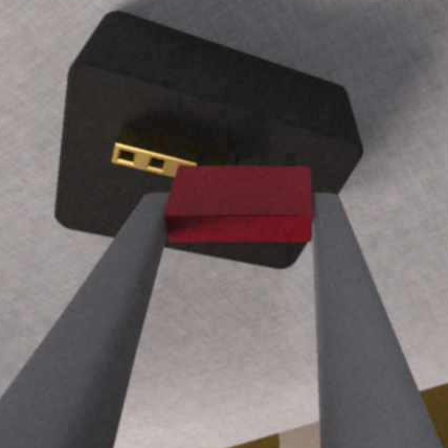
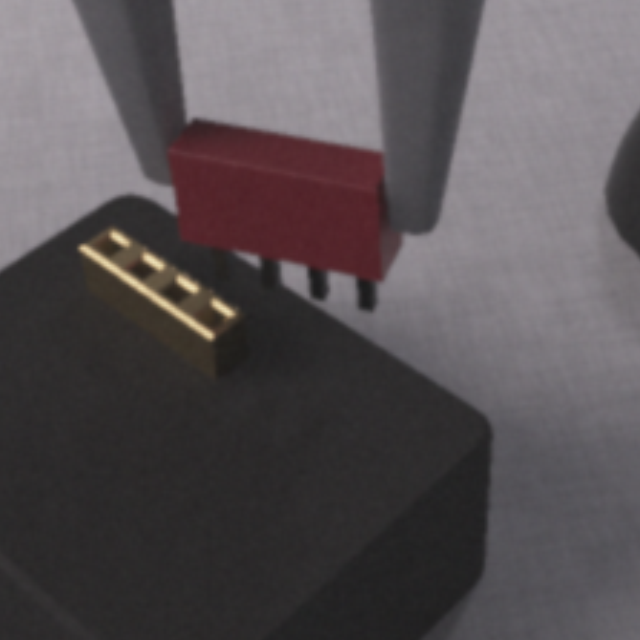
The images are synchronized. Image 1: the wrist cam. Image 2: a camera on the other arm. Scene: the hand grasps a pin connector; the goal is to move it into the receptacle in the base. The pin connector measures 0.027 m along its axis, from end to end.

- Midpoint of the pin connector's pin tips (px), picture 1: (248, 156)
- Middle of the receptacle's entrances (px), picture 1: (171, 168)
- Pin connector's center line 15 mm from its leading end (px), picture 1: (243, 193)
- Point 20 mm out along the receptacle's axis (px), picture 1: (159, 221)
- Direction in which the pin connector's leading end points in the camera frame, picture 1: [-0.02, -0.63, 0.77]
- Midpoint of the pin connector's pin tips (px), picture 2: (296, 290)
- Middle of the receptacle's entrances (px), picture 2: (160, 278)
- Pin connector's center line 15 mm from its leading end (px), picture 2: (288, 215)
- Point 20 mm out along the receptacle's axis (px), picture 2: (148, 182)
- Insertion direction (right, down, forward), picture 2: [0.03, 0.78, 0.62]
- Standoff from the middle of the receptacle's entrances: 0.9 mm
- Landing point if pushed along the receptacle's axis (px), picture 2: (296, 294)
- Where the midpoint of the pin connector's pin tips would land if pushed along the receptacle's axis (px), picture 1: (248, 154)

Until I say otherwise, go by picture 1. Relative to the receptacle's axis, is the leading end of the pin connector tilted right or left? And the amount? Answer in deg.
3° right

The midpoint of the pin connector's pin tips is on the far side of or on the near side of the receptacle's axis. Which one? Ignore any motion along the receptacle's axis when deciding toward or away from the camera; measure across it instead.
Near side

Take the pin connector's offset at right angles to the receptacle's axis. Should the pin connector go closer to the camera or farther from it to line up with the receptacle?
Farther

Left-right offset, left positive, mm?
-20.2 mm

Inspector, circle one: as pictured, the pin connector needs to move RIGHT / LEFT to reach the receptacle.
Left

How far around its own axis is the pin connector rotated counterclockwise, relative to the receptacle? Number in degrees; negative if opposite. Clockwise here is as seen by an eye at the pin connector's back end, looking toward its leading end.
22
